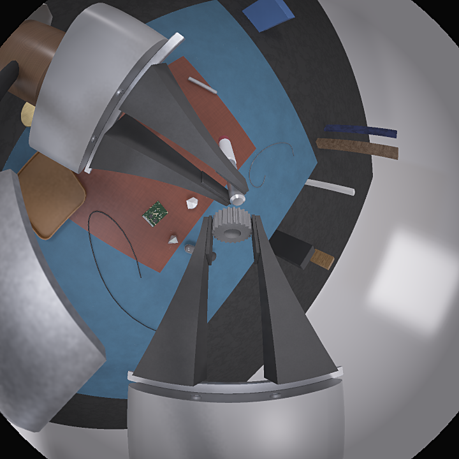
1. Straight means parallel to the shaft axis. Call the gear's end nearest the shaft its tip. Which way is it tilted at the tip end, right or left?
right
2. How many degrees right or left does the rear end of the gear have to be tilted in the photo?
7° right.
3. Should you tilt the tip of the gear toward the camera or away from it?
away
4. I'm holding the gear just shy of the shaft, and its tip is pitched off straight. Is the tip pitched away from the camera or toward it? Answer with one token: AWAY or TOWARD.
TOWARD
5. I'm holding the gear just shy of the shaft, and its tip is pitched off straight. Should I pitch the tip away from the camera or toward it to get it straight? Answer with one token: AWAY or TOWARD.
AWAY
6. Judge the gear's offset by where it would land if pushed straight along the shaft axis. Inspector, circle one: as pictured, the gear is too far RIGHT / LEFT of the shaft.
Left
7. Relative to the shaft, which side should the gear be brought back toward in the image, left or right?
Right
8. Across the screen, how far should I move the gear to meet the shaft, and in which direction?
7.7 mm to the right
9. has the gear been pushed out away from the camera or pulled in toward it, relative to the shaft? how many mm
pushed out away from the camera, 4.0 mm
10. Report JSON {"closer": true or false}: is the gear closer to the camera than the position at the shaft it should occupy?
{"closer": false}
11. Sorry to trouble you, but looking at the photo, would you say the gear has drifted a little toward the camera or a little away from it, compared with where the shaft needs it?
away
